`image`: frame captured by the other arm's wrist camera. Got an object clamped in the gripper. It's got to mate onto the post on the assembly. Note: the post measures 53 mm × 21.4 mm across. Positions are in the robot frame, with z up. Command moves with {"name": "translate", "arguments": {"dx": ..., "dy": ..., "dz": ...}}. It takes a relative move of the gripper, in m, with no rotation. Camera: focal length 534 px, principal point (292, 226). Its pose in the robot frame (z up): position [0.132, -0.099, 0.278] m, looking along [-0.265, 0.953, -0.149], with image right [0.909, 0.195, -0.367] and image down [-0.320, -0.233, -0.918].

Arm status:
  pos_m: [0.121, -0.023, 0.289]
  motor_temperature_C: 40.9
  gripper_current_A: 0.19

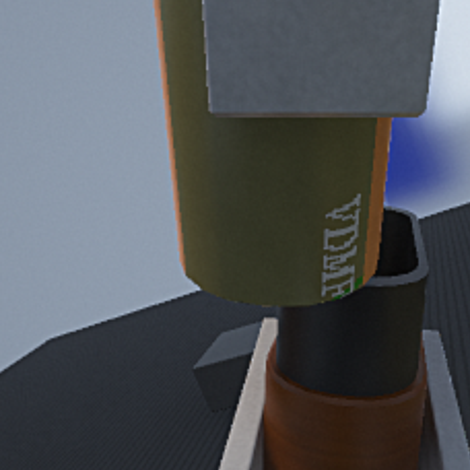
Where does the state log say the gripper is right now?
[0.121, -0.023, 0.289]
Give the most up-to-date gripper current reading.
0.19 A
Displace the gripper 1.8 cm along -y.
{"name": "translate", "arguments": {"dx": 0.000, "dy": -0.018, "dz": 0.000}}
